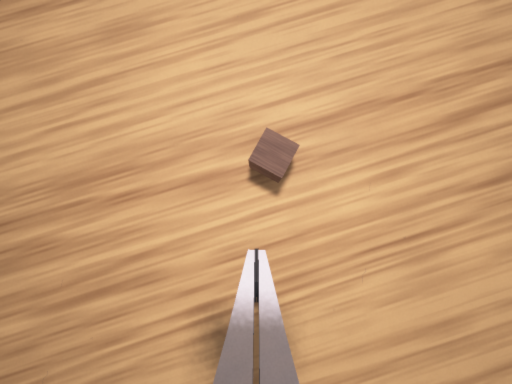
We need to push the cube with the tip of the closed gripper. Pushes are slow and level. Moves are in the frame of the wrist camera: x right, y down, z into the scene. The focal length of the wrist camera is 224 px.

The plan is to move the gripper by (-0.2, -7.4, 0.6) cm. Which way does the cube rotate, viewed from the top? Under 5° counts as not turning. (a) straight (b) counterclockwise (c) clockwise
c

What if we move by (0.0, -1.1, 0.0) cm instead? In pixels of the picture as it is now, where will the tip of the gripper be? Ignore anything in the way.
(256, 240)

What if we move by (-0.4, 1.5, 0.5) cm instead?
(250, 278)

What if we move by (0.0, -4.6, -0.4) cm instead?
(256, 185)

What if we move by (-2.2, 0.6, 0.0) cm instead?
(221, 268)

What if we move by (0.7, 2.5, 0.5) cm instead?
(267, 295)
